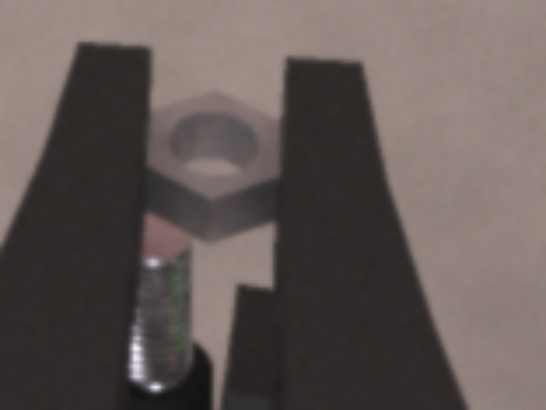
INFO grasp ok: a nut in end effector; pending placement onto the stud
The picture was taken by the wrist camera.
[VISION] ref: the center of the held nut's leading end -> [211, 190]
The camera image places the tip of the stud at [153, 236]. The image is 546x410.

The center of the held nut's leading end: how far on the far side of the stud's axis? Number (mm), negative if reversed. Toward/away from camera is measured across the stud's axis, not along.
0
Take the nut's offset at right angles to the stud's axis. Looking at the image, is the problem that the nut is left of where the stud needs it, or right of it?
It's right of it.
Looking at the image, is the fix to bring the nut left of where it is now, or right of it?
The fix is to bring it left.
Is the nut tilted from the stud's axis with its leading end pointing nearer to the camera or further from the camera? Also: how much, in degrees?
7.8° further
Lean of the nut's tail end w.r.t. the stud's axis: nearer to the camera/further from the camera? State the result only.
Nearer
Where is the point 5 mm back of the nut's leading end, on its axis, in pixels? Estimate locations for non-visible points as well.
[213, 143]
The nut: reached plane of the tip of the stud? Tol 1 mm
No
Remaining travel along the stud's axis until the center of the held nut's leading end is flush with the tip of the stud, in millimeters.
5 mm
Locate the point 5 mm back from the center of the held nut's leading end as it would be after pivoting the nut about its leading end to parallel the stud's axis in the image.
[211, 137]
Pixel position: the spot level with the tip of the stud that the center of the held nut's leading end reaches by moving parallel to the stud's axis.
[211, 238]
